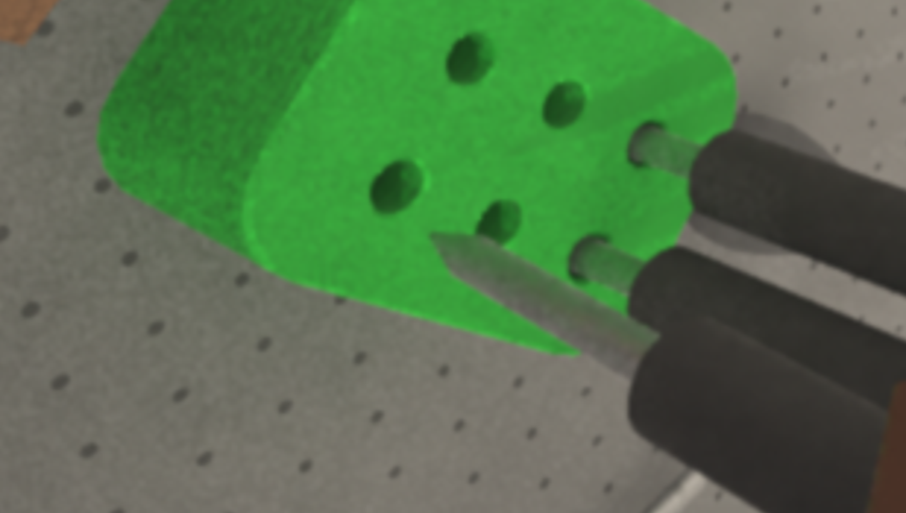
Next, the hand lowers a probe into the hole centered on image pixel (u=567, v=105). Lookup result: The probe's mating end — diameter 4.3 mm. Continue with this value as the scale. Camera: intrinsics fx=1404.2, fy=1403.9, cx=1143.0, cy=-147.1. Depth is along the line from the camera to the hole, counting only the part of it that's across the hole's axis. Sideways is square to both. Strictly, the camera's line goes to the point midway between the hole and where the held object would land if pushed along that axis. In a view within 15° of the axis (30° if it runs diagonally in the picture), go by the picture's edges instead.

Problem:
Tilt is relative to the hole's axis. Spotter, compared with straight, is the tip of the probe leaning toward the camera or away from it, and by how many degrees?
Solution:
Away from the camera, 2°
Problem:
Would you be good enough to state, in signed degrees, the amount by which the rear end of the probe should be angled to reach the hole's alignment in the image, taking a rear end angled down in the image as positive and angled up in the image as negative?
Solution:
-2°
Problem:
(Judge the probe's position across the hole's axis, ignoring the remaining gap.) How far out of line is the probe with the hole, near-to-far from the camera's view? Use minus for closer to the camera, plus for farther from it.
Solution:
-15 mm
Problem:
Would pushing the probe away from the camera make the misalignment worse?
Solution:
No
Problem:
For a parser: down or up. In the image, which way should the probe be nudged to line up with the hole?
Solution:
up
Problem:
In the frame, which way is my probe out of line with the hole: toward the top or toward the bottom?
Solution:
bottom
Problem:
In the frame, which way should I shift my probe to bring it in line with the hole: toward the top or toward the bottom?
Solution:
top
